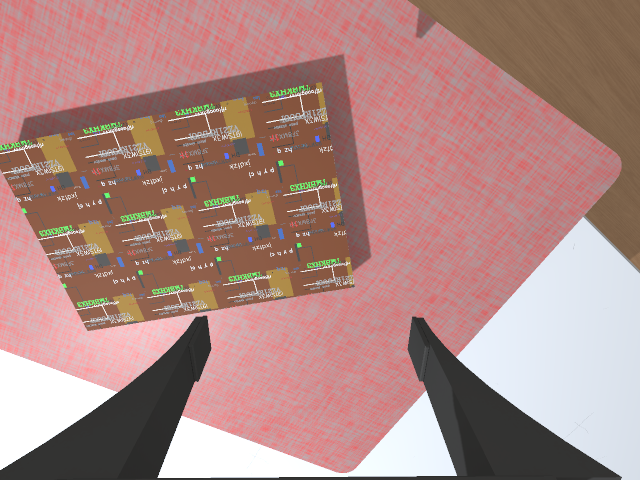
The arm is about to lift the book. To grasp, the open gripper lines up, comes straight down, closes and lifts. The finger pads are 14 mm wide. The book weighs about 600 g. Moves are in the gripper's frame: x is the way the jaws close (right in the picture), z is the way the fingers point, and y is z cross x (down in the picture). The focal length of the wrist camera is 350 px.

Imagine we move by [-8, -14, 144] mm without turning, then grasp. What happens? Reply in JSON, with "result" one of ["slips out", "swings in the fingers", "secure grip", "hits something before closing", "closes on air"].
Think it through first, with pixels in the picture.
Open fingertips: [251, 187] and [349, 188]
Their height above the table: 13 mm
Way in: a finger hits the book at [247, 201].
Answer: {"result": "hits something before closing"}

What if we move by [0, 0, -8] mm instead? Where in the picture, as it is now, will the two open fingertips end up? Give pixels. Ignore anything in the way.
[202, 348] and [416, 349]

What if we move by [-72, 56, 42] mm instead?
[101, 369] and [238, 369]

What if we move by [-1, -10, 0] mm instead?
[203, 309] and [409, 310]

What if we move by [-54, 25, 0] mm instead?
[71, 386] and [260, 385]
